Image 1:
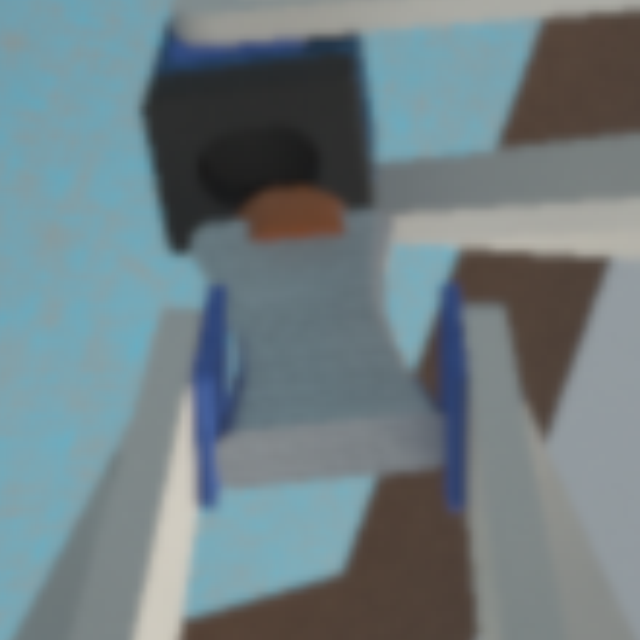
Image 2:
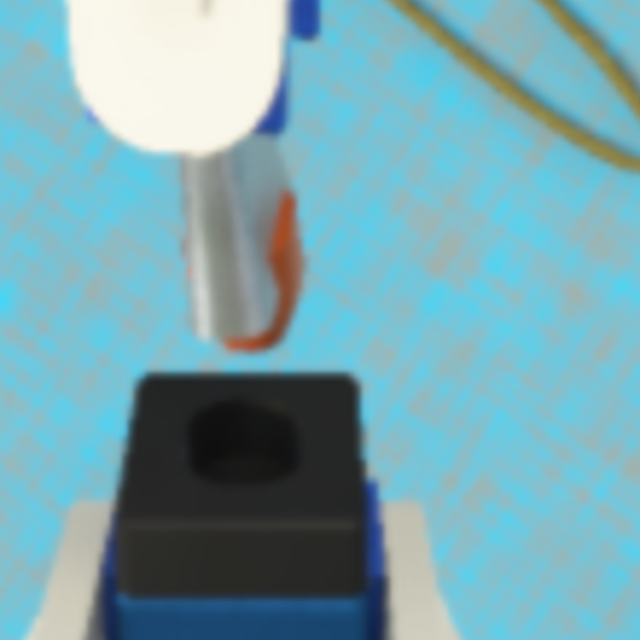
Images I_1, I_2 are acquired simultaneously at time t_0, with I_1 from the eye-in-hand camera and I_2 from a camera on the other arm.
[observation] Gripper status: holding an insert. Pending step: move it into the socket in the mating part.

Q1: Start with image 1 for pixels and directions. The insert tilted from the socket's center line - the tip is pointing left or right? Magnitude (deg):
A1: Left, 9°

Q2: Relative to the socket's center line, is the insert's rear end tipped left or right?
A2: Right

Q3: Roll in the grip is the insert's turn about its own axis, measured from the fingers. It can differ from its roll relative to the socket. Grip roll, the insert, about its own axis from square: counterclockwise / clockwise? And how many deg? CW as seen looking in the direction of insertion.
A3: Clockwise, 1°

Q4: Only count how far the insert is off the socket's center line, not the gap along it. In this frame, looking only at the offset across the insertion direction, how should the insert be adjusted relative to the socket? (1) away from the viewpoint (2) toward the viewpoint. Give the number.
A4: 1

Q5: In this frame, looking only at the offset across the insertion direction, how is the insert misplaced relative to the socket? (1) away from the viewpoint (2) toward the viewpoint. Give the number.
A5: 2

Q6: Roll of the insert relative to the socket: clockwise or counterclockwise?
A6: Clockwise

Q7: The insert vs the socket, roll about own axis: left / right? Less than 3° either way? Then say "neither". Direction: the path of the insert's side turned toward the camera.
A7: Right

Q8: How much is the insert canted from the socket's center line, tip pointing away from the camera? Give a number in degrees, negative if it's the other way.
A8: -5

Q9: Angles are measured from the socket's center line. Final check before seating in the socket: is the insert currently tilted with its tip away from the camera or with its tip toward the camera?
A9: It is tilted with its tip 5° toward the camera.

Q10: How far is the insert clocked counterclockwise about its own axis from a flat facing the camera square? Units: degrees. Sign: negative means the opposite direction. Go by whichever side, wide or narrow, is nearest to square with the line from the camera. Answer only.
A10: -8
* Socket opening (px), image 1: (259, 167)
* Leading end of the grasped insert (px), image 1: (288, 209)
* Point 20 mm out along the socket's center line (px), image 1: (246, 267)
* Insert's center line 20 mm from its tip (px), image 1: (314, 344)
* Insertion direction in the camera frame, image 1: [0.01, -0.32, 0.95]
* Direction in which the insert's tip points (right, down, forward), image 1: [-0.14, -0.42, 0.90]
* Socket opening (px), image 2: (244, 440)
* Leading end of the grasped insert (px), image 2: (256, 323)
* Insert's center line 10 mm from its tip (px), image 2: (236, 203)
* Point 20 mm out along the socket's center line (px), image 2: (241, 198)
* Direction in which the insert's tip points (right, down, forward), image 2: [0.13, 0.86, 0.49]
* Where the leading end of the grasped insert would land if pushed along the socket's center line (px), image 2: (257, 466)
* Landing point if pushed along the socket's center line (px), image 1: (292, 154)

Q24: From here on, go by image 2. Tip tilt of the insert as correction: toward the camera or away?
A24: As correction, the tip should be tilted 8° toward the camera.

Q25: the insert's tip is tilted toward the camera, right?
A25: no

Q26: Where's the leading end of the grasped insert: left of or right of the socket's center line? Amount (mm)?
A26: Right, 1.0 mm

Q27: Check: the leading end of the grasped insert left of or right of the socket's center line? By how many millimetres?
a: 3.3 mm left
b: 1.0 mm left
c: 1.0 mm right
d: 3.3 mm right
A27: c
